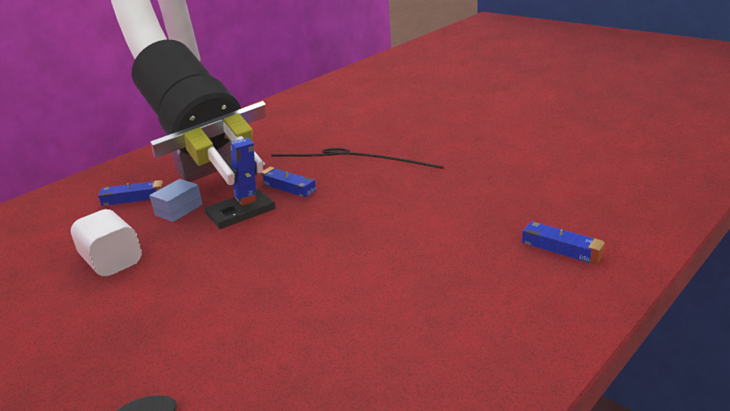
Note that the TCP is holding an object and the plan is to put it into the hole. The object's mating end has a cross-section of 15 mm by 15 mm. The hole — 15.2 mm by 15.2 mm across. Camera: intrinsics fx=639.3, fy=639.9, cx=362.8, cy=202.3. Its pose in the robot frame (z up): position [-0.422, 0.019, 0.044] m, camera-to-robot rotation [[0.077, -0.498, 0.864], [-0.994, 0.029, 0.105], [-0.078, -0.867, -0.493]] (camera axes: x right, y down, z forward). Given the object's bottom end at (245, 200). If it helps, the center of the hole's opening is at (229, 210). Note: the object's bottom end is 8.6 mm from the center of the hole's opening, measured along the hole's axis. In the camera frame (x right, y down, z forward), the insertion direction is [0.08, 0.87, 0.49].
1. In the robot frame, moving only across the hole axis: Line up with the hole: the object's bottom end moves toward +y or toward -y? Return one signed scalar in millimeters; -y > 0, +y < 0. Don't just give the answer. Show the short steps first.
Move to the right ≈ -16.7 mm, along [0.33, -0.94, 0.00]
Move away from the viewer ≈ 2.1 mm, along [0.94, 0.33, 0.00]
y: -16.7 × -0.94 + 2.1 × 0.33 = 16.4 mm
=> -16.4
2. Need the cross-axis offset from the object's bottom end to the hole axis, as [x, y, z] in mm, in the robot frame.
[-3.6, 16.5, 0.0]
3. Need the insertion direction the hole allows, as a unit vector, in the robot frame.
[0.00, 0.00, -1.00]
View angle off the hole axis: 62°
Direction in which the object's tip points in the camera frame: [-0.06, 0.83, 0.56]
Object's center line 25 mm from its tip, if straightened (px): (241, 178)
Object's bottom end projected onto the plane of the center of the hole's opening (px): (246, 208)
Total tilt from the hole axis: 9°
